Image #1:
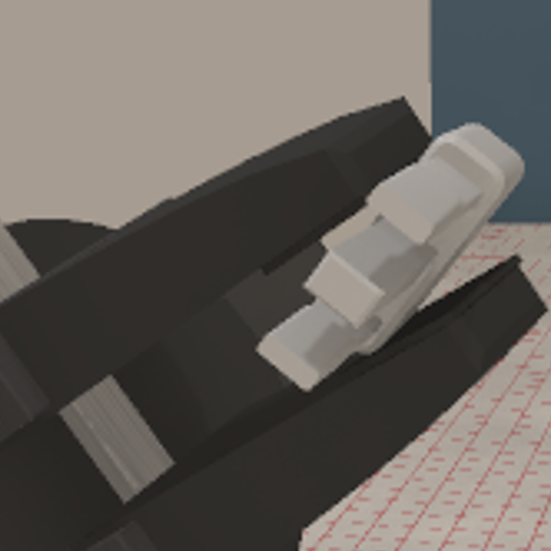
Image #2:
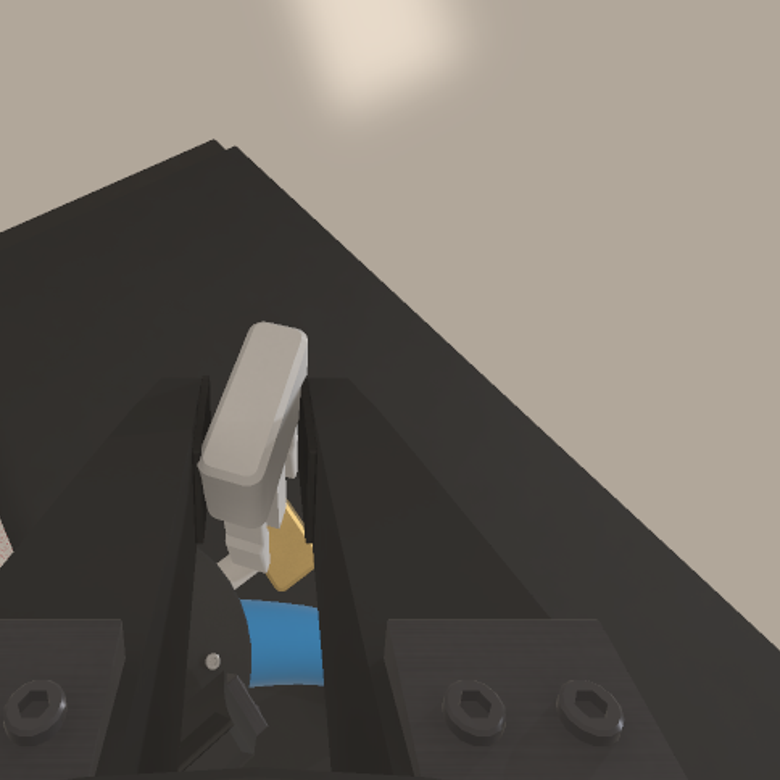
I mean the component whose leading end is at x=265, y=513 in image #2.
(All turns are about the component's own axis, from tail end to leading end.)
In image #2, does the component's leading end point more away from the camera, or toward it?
Away
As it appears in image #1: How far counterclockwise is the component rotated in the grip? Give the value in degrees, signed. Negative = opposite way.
+18
